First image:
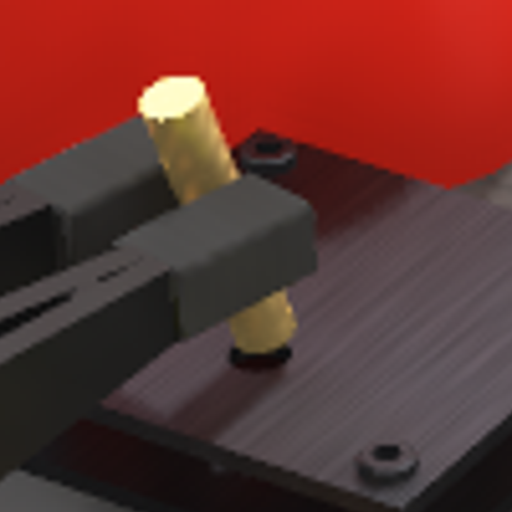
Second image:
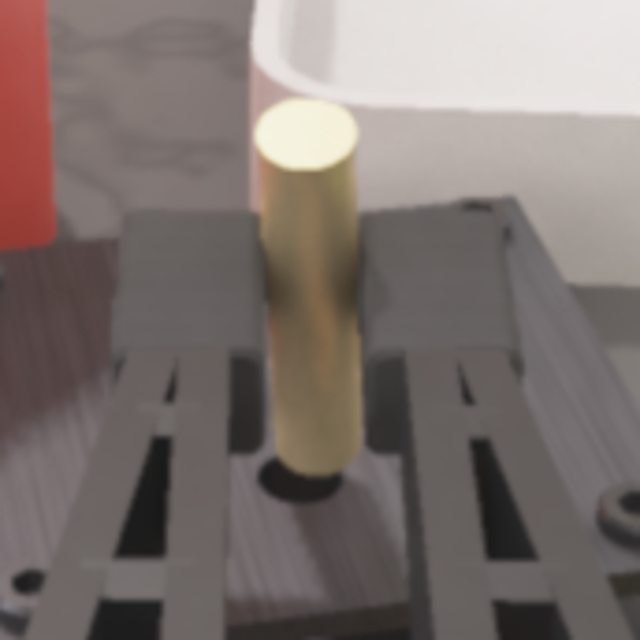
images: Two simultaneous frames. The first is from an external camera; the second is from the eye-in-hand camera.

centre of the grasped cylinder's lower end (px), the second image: x=318, y=441
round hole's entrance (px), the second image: x=299, y=477
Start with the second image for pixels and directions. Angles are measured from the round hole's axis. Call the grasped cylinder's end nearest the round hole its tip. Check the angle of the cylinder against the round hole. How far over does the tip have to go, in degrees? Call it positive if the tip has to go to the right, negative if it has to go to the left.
-2°
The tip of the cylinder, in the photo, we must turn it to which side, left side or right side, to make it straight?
left
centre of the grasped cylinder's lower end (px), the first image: x=265, y=331
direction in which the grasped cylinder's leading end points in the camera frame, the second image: [0.04, 0.68, 0.73]
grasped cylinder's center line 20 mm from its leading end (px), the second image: x=311, y=272
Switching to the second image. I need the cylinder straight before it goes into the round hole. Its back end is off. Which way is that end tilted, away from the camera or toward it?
Toward the camera.
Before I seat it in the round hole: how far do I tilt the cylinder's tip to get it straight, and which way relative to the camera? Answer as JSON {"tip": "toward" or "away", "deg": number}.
{"tip": "toward", "deg": 15}
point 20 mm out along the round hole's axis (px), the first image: x=247, y=201
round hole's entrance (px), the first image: x=259, y=354
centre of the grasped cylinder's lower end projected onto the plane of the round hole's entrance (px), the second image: x=317, y=478
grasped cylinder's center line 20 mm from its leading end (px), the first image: x=212, y=197
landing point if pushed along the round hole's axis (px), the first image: x=267, y=359
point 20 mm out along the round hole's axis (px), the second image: x=303, y=269
